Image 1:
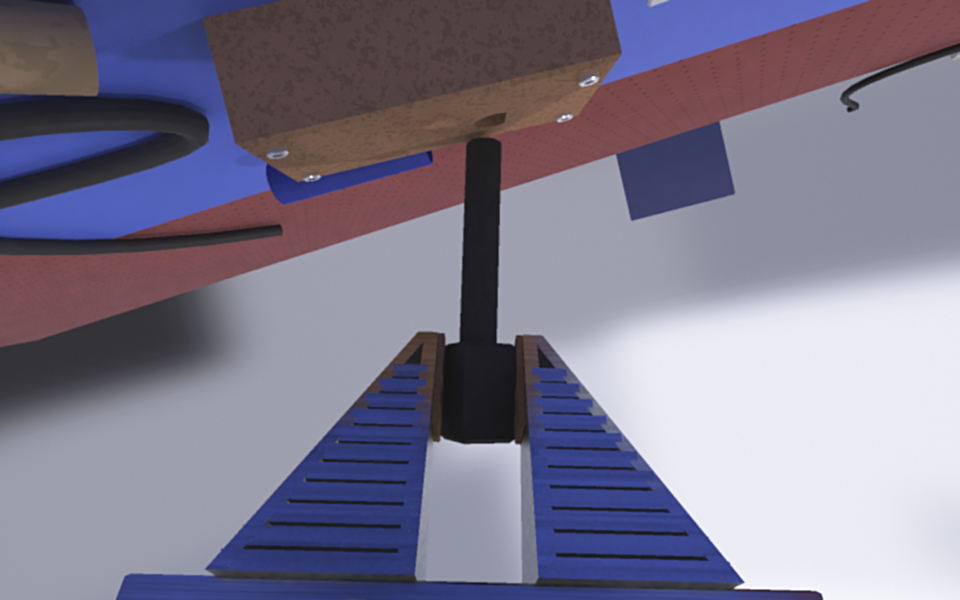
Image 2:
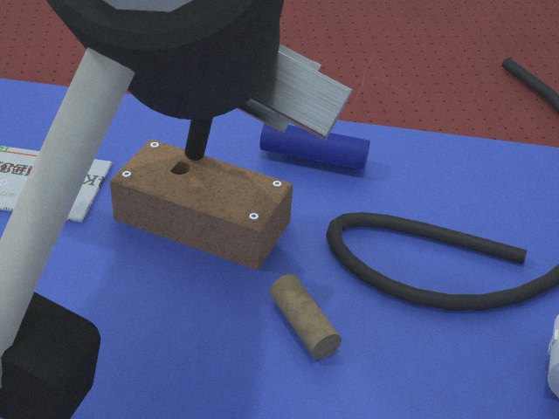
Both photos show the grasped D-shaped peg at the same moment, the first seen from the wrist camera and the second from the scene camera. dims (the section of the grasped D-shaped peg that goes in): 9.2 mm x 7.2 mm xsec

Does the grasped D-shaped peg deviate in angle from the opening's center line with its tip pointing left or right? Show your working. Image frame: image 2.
Tip at (194, 152)
20 mm back along its center line: (200, 126)
If it were straight, that would be at (193, 116)
The difference has a component of 6.3 px right
At about 2.29 px/mm, that's 6.3 / 2.29 = 2.8 mm
Its back end leans asin(2.8 / 20) = 8° that way, so its tip points left
Final answer: Left

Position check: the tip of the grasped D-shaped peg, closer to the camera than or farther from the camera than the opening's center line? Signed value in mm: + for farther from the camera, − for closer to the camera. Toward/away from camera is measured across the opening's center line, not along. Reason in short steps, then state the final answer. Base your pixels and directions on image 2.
Image 2: tip at (194, 152), opening at (179, 168)
Image 1: tip at (485, 145), opening at (493, 120)
Let g be the gap along the axis, d the offset away from image 2's camera, and s the offset to the right in image 2
s ≈ 6.8 mm
In image 2 it looks 6.7 mm out along the axis: 0.78 g + 0.62 d - 0.01 s = 6.7
In image 1 it looks 5.0 mm out along the axis: 0.97 g + 0.24 d + 0.1 s = 5.0
Solving: g = 2.5 mm, d = 7.7 mm
Final answer: +7.7

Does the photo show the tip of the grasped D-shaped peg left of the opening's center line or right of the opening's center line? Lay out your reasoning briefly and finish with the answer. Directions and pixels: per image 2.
Tip at (194, 152), opening at (179, 168)
Gap along the axis ≈ 2.5 mm
Pushed straight in, it lands at (194, 157)
Its miss has a component of 15.1 px right
Scale that way ≈ 2.21 px/mm
Offset = 15.1 / 2.21 = 6.8 mm
Final answer: Right

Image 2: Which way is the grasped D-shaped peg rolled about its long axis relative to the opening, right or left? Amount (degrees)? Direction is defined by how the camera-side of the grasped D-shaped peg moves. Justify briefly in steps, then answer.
Across its tip, its midline runs from (189, 147) to (198, 158)
Matched to the opening, that would run from (187, 149) to (201, 156)
So it's rolled about 25° left
Final answer: 25° left

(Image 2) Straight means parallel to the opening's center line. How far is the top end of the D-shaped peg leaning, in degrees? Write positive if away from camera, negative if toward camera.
-18°

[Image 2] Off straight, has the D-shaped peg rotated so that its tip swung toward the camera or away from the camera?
Away from the camera
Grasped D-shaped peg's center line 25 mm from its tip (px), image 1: (482, 245)
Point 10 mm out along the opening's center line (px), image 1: (504, 164)
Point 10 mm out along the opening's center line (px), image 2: (179, 150)
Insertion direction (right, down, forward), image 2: [-0.05, 0.75, 0.66]
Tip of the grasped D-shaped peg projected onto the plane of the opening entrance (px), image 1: (482, 134)
